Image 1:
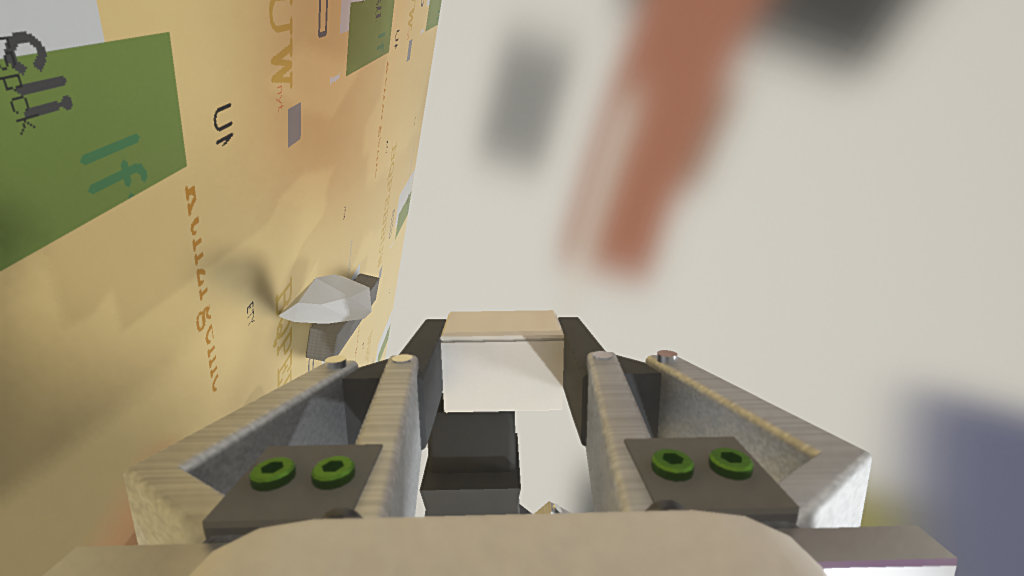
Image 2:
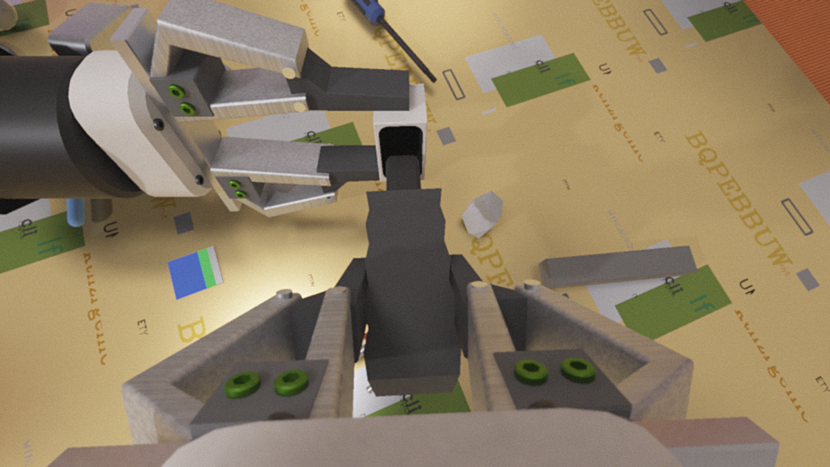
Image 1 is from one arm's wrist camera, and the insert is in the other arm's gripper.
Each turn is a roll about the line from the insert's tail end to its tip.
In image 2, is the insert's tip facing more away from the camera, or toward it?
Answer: Away
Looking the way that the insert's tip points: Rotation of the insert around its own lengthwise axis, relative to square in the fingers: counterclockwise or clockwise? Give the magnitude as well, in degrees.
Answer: 0°
